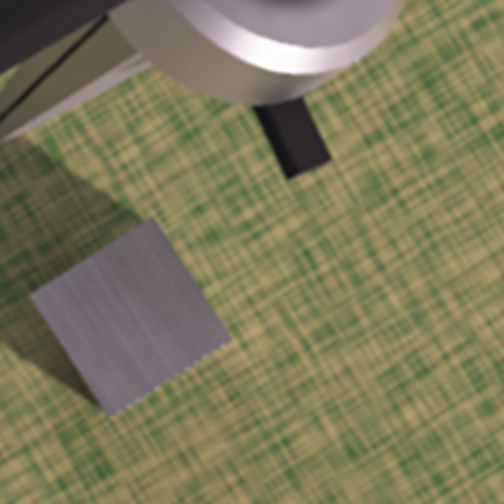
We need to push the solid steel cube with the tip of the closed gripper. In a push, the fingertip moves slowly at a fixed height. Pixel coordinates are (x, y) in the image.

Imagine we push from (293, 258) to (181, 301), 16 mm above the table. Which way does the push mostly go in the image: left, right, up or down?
left

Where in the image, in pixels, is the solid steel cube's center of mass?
(132, 319)

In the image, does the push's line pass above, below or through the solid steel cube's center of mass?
Through it

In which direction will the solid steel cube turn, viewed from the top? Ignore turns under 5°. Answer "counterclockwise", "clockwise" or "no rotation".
no rotation
